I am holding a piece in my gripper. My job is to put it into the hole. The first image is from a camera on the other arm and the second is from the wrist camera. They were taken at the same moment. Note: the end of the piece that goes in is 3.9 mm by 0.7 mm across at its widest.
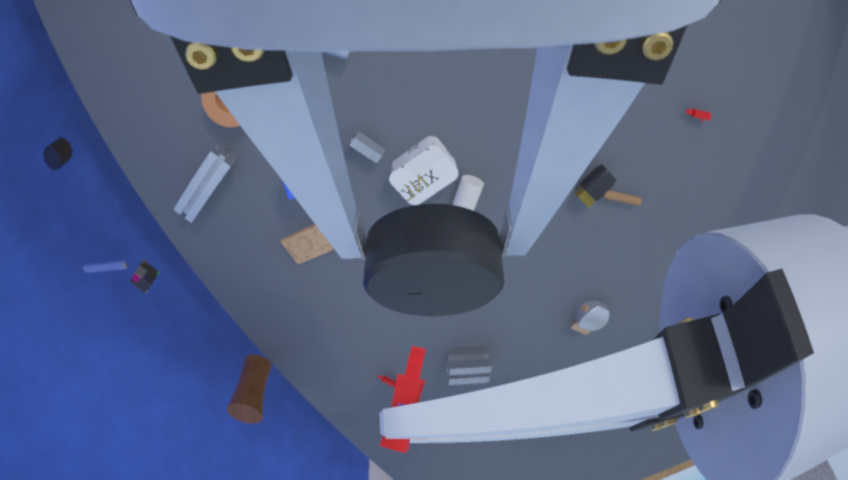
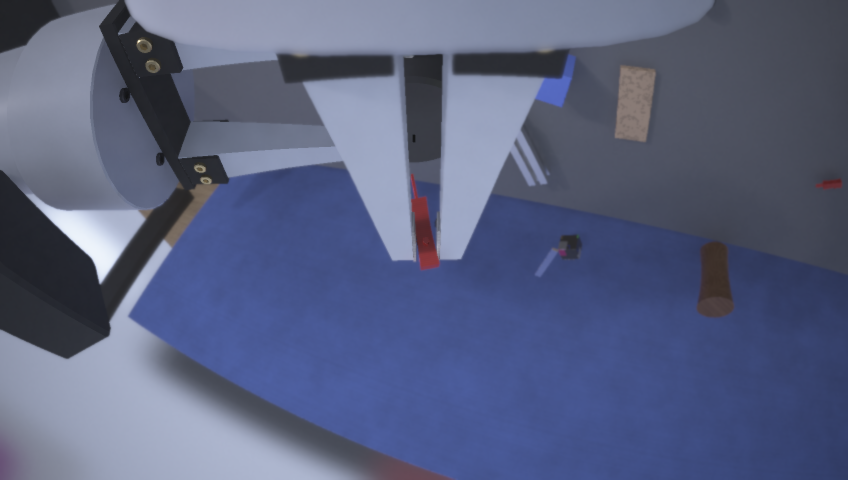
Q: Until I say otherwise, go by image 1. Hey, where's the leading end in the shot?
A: (418, 347)
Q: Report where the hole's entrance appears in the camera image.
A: (414, 293)
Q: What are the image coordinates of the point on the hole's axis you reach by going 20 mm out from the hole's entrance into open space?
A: (413, 360)
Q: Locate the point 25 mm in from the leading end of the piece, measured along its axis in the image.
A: (397, 436)
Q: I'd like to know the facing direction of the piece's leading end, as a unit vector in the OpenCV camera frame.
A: [0.23, -0.92, 0.33]
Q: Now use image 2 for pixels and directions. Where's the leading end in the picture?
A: (412, 176)
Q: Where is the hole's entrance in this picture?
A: (413, 138)
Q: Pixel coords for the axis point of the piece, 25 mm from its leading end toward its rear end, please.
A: (427, 255)
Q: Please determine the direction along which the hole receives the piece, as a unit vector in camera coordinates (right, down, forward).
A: [-0.01, -0.89, 0.46]
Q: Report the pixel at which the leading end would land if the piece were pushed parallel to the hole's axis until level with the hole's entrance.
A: (412, 135)
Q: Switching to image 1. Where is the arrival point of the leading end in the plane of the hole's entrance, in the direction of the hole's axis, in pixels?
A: (419, 292)
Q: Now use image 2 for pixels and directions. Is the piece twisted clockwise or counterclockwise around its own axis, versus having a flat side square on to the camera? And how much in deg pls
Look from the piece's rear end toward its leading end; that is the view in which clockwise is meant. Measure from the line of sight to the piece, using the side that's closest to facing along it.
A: Hard to tell from this view: somewhere between 24.0° clockwise and 7.0° counterclockwise. I'd look again from closer, or from another side.
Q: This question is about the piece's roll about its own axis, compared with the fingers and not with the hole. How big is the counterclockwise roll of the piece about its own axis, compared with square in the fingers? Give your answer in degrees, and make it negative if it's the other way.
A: -1.4
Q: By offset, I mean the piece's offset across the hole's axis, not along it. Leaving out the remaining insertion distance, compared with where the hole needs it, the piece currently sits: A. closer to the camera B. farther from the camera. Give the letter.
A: A
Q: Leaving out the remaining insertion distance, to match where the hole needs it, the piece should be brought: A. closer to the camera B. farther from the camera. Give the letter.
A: B
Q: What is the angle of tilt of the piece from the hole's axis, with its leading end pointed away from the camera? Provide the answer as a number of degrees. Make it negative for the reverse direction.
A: -14.9
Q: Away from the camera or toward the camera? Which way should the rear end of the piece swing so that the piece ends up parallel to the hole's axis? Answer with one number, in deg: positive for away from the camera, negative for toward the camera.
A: -14.9
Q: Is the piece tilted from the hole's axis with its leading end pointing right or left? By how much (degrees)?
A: left, 10.6°
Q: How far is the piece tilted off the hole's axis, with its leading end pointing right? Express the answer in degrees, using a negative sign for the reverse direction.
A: -10.6
